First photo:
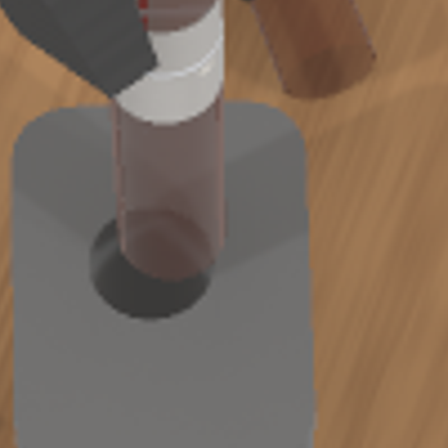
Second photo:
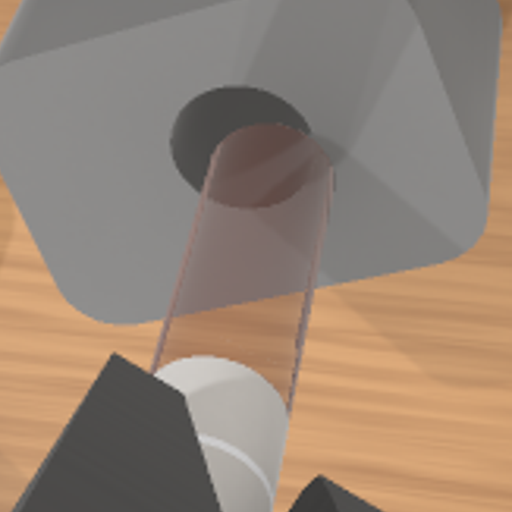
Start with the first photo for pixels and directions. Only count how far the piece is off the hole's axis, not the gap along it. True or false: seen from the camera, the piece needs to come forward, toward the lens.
True
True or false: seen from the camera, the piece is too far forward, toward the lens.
False
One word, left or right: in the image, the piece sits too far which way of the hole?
right
